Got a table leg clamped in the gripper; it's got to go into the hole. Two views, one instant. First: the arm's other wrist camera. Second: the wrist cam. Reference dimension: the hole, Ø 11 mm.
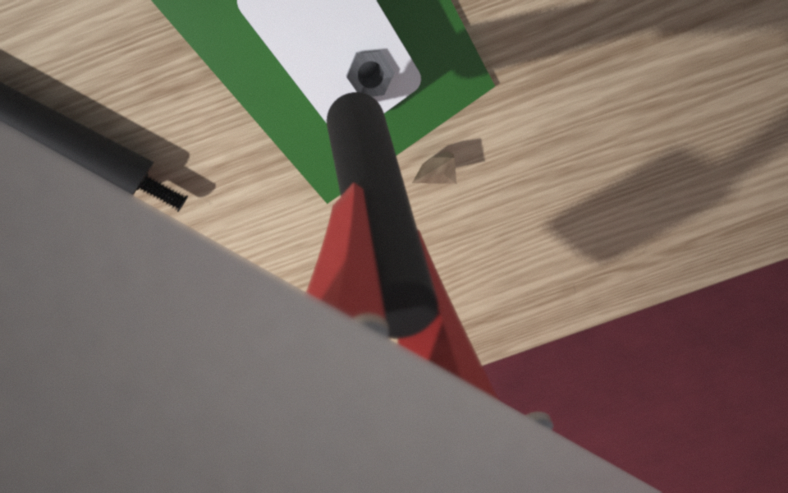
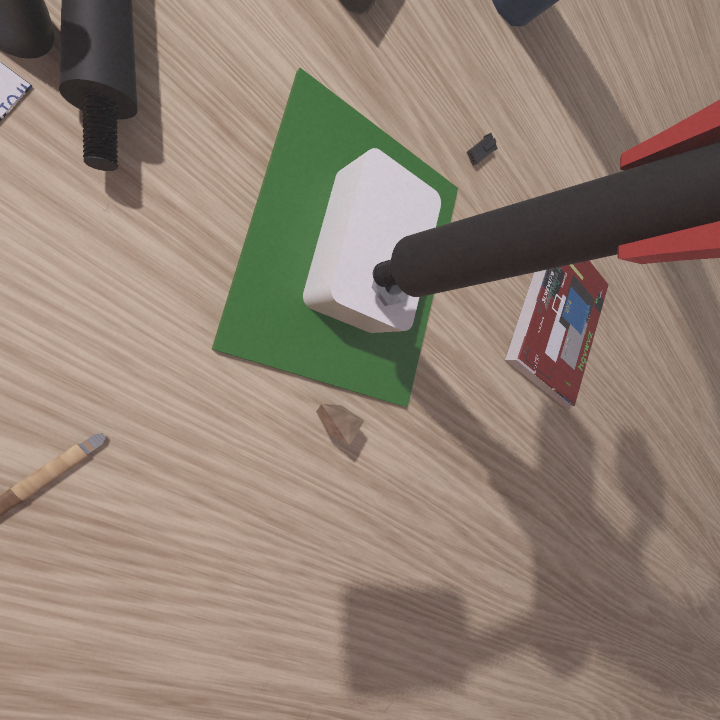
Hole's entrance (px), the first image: [370, 75]
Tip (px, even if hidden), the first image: [351, 104]
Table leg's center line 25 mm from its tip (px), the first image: [356, 125]
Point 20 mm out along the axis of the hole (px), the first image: [377, 85]
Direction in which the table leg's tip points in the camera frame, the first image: [-0.14, -0.54, 0.83]
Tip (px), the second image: [382, 274]
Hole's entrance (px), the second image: [394, 283]
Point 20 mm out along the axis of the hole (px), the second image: [425, 276]
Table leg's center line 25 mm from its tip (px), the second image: [423, 264]
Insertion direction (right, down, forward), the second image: [-0.56, -0.02, 0.83]
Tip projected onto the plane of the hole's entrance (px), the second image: [369, 278]
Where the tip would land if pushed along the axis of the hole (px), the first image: [349, 99]
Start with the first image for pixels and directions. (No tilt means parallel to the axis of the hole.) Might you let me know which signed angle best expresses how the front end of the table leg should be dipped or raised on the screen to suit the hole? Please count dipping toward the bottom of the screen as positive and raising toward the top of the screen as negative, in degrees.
+2°
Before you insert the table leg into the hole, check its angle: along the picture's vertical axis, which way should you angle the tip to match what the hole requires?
Down
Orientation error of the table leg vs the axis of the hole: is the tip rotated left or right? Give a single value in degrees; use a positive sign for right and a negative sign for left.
1
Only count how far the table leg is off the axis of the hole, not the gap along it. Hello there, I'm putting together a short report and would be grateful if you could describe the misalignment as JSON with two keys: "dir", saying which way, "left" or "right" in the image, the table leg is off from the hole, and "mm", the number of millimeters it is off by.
{"dir": "left", "mm": 9.2}
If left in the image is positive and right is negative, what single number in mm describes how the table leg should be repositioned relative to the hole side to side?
-9.2 mm
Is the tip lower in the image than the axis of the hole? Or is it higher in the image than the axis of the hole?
Lower
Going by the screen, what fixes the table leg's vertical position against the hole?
Bring it higher
